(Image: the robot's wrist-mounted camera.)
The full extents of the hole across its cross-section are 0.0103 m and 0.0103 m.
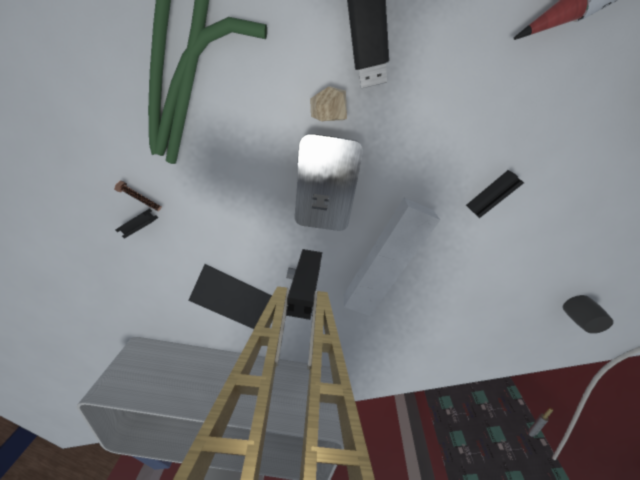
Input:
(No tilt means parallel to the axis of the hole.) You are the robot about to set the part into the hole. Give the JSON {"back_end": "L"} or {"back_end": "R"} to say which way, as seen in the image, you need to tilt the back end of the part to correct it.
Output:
{"back_end": "R"}

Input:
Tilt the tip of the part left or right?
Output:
Left

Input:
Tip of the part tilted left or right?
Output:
Right
